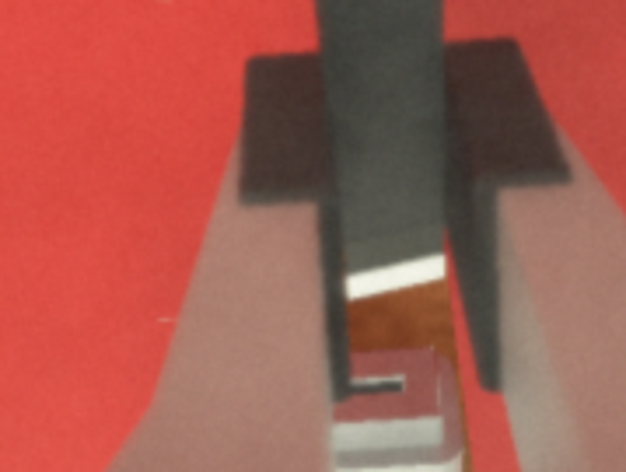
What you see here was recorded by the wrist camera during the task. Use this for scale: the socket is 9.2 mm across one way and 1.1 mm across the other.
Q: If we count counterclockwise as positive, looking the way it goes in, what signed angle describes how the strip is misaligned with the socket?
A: 9.3°
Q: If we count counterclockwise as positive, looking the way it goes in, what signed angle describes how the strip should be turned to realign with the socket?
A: -9.3°
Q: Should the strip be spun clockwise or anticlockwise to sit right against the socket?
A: clockwise
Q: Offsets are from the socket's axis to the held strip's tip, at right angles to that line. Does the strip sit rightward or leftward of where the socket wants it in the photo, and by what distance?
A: Rightward, 4.0 mm
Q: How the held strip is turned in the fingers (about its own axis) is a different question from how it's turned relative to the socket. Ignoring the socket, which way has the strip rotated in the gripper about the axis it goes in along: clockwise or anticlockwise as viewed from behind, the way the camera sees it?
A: anticlockwise
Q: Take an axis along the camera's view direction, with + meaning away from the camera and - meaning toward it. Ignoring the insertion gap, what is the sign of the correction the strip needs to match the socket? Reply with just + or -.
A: +
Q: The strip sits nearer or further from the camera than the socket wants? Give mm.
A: Nearer, 1.0 mm.
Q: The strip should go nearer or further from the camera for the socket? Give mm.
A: Further, 1.0 mm.
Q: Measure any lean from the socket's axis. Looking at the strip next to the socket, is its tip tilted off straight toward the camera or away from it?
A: Its tip is tilted off away from the camera.
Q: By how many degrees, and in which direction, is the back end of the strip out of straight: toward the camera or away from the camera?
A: 5.4°, toward the camera
